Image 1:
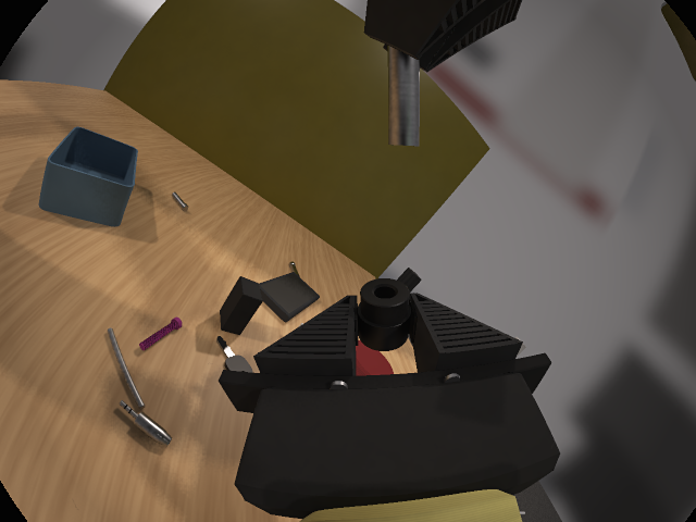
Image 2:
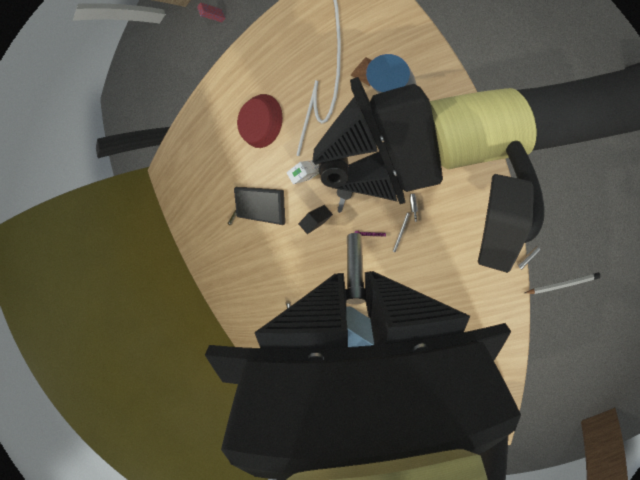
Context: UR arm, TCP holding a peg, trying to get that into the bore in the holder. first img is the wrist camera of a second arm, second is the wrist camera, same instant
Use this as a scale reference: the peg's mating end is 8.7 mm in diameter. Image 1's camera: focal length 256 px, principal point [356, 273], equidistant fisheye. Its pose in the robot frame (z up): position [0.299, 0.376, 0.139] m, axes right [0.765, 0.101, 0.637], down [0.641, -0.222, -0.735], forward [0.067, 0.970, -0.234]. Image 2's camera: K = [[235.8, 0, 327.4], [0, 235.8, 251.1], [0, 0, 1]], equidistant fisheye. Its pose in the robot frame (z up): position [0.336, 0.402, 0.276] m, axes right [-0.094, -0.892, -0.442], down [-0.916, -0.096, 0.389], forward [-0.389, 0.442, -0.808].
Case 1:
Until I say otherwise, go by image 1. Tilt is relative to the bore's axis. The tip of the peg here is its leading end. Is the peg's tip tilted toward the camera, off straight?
Yes.

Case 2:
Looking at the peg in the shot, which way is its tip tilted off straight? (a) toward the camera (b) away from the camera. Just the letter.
a

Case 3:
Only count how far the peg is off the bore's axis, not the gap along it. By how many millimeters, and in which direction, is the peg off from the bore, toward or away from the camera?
11.5 mm toward the camera

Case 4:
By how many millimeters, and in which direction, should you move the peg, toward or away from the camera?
11.5 mm away from the camera

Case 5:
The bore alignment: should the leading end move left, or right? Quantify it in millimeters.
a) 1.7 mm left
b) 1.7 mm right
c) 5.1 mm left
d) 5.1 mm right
c

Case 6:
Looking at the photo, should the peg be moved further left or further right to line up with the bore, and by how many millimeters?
Further left, 5.1 mm
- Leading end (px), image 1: [403, 145]
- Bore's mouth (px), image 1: [385, 290]
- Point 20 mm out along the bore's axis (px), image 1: [386, 246]
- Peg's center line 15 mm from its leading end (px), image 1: [404, 94]
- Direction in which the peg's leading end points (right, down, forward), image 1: [0.01, 0.88, 0.48]
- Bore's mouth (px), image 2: [334, 178]
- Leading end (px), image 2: [354, 236]
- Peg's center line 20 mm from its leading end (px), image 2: [355, 268]
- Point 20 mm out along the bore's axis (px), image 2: [335, 198]
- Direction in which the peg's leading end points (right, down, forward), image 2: [0.03, -0.87, 0.49]
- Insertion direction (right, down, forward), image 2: [-0.02, -0.87, 0.49]
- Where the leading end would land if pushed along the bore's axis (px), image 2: [347, 170]
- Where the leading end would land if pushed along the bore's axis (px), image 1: [397, 309]
